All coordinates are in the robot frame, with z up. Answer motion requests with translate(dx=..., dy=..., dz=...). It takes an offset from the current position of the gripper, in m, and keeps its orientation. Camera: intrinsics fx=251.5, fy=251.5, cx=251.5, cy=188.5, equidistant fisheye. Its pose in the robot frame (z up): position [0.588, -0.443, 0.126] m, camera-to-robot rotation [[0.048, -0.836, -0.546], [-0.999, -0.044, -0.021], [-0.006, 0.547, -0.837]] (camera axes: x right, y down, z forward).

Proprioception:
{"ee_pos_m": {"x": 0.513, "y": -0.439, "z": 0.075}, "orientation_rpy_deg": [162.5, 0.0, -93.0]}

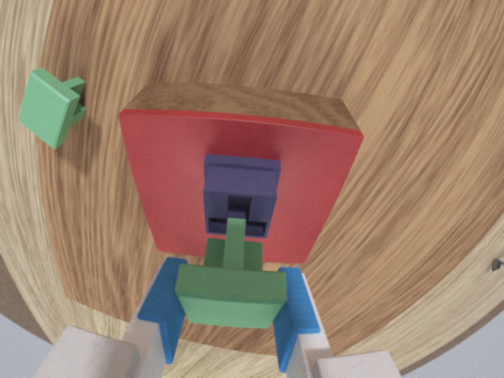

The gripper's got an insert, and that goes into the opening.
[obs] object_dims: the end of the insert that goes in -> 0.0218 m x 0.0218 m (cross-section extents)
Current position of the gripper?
{"x": 0.513, "y": -0.439, "z": 0.075}
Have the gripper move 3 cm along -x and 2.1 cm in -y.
translate(dx=-0.030, dy=-0.021, dz=0.000)
